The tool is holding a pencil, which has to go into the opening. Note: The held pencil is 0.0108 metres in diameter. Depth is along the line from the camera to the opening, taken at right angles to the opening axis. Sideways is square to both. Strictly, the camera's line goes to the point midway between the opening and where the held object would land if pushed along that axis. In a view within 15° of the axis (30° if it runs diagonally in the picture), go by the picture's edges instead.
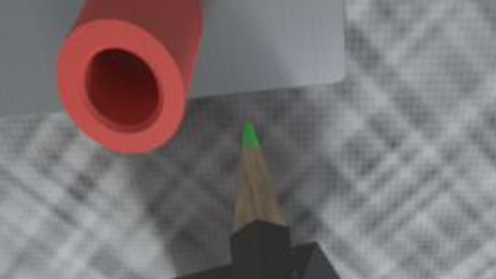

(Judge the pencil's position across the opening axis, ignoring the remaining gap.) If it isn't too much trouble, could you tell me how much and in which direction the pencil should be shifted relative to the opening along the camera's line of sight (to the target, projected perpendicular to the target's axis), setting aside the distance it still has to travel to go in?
10.2 mm away from the camera

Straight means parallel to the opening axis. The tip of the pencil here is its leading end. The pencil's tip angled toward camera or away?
toward

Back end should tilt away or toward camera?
toward

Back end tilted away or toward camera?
away

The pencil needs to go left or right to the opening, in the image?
Left

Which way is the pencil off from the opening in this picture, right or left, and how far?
Right, 22.8 mm

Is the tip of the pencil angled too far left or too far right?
Too far left
